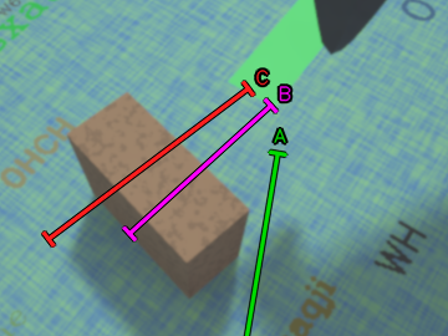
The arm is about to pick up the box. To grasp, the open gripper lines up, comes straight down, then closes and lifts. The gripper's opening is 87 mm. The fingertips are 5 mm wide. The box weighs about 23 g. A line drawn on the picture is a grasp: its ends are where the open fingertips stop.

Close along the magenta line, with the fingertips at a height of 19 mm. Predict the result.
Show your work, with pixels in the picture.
Open fingertips: (129, 233) and (270, 105)
Way in: clear.
The fingers overlap it by 28 mm from their tips.
Width at the pads: 28 mm
Once gripped, the pads press on it head-on.
Weight: about 23 g
Center of mass: (159, 200), 1 mm horizontally from the middle of where it's gripped
The pads can hold that.
Answer: It's held firmly, and lifts cleanly.
